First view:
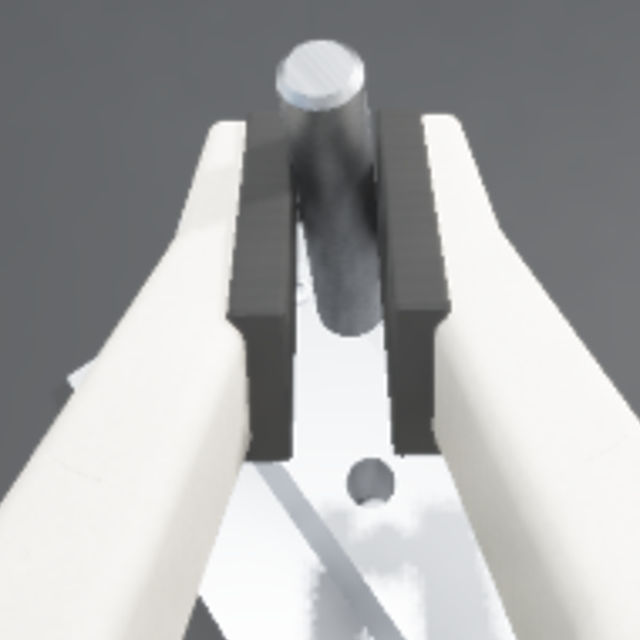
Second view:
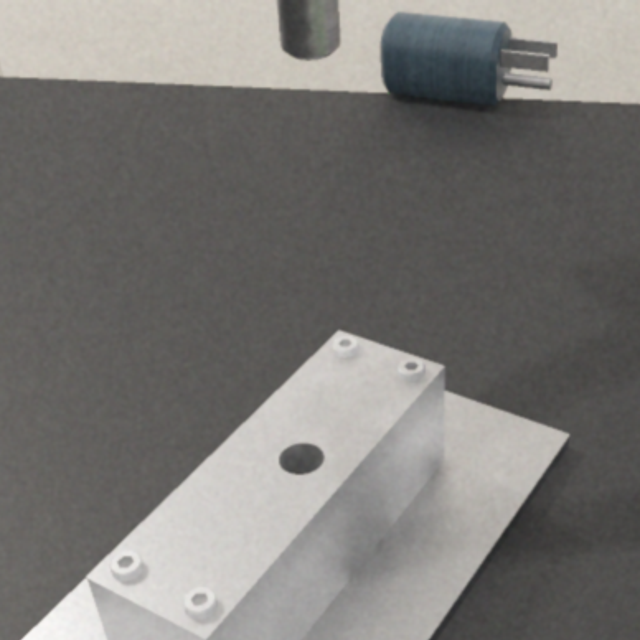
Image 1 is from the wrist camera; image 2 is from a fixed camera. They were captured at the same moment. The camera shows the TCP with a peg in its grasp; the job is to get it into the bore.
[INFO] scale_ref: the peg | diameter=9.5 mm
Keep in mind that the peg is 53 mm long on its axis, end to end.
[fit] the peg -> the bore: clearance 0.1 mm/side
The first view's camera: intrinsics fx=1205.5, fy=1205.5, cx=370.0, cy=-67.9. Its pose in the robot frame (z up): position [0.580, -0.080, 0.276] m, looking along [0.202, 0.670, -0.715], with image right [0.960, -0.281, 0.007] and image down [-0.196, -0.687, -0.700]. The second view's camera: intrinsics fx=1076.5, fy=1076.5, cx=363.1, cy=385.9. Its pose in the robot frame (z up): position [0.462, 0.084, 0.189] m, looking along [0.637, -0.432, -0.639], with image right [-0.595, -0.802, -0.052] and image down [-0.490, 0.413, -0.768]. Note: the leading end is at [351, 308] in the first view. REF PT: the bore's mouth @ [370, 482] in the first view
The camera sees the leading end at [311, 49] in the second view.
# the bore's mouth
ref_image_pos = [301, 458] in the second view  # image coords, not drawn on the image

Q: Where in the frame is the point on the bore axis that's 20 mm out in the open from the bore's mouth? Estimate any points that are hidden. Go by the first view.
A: [371, 441]
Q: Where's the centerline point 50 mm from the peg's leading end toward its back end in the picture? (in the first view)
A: [321, 84]
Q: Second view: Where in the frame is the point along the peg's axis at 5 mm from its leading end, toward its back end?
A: [308, 19]
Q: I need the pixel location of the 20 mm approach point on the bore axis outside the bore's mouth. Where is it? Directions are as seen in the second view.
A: [292, 385]
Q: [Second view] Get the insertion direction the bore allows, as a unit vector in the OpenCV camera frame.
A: [0.05, 0.77, 0.64]
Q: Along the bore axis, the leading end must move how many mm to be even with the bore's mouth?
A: 88.2 mm
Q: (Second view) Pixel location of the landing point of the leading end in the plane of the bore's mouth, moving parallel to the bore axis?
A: [346, 456]
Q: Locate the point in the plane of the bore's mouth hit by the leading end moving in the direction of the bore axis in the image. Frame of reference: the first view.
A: [353, 530]
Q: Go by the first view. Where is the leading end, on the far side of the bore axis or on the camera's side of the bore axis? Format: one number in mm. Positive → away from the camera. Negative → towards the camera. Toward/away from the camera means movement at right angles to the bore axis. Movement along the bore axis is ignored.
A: -8.8
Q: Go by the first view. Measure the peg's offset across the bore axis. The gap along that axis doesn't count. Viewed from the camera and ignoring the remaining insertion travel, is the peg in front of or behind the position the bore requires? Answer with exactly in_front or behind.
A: in_front
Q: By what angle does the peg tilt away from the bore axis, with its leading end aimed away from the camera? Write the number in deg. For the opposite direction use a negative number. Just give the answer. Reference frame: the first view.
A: 0
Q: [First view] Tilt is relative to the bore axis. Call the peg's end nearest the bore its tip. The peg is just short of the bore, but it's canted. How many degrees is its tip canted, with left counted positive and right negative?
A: -4°
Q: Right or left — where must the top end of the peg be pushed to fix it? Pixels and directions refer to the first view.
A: It must be pushed to the right.
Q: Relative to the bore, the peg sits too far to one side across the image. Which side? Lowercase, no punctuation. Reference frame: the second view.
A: right
